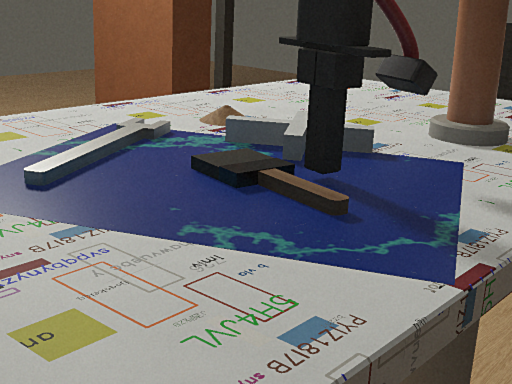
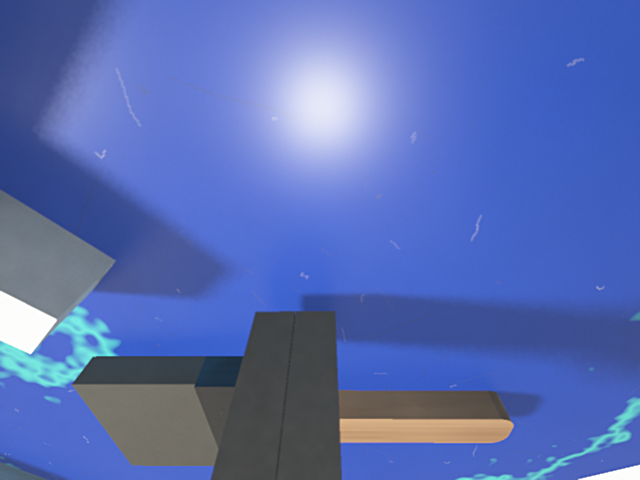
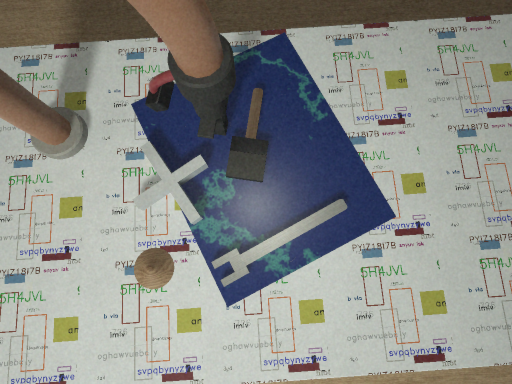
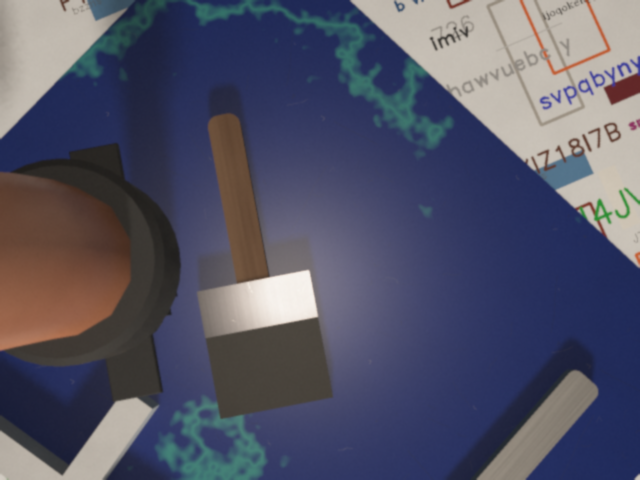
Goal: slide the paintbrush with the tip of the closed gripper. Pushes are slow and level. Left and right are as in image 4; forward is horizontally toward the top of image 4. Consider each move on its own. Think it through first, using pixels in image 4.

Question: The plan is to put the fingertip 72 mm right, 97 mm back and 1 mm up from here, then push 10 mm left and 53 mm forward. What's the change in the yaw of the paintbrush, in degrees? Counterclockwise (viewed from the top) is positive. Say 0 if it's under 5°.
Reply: Center of mass: (256, 295)
Path: (284, 455) to (266, 359)
Looking along the push, its line passes 1 mm left of the center of mass.
That leaves almost no lever to turn it.
Answer: 0

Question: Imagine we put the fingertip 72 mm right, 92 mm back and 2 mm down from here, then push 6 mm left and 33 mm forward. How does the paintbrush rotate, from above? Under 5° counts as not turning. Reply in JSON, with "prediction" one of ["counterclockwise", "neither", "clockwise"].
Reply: Center of mass: (256, 295)
Path: (284, 445) to (273, 386)
The line of the push goes through the center of mass.
That leaves almost no lever to turn it.
Answer: {"prediction": "neither"}
